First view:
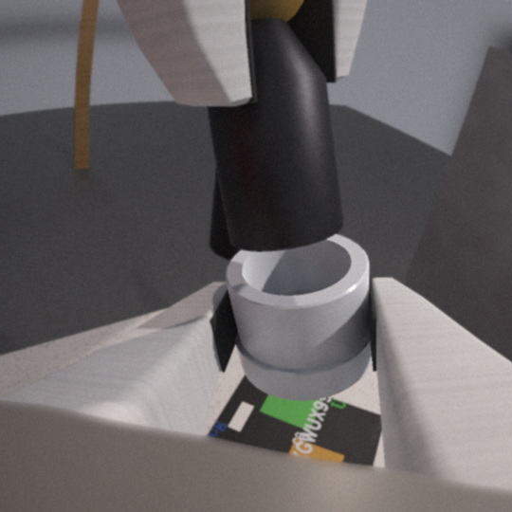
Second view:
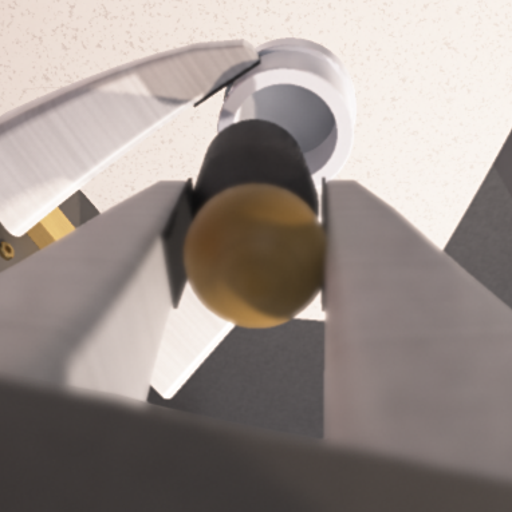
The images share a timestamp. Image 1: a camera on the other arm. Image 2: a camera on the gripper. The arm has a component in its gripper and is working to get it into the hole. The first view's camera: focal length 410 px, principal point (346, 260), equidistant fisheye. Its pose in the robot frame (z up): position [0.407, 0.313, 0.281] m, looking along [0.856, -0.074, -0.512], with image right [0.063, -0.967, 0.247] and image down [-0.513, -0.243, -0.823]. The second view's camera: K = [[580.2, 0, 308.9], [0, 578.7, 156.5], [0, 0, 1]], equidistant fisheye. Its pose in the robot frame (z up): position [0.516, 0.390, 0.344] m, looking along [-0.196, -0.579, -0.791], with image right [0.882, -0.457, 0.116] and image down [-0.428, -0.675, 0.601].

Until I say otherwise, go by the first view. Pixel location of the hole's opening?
(296, 262)

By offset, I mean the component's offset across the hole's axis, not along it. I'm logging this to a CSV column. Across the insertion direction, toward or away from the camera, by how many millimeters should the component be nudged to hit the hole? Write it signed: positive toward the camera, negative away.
-7.3

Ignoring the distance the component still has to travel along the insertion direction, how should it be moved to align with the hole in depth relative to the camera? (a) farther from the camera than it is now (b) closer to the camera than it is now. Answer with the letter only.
a

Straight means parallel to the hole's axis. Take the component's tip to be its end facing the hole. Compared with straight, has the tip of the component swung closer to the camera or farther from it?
closer

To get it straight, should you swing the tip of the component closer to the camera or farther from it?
farther

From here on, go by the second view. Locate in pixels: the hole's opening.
(285, 134)

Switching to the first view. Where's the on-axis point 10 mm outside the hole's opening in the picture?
(292, 223)

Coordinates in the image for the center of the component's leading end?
(287, 233)

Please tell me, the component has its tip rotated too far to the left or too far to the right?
Too far to the right.

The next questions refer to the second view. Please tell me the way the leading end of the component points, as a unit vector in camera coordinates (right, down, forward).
[-0.10, -0.23, 0.97]

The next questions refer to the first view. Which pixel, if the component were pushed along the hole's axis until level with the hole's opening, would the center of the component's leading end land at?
(292, 281)

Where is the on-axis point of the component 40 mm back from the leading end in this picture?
(258, 31)

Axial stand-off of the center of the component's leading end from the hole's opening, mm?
11.6 mm

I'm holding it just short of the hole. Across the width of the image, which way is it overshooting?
To the left.

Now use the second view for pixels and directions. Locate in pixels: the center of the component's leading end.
(254, 168)

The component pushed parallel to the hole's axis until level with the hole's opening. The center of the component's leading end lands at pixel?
(259, 148)

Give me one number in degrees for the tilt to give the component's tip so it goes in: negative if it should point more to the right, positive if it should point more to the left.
-5°

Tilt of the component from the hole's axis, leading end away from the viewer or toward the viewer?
Away

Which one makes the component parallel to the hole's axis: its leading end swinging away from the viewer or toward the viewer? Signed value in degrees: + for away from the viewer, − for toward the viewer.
-12

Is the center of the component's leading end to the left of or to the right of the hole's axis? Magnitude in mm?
Left, 5.2 mm

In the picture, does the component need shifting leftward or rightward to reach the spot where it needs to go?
It needs shifting rightward.
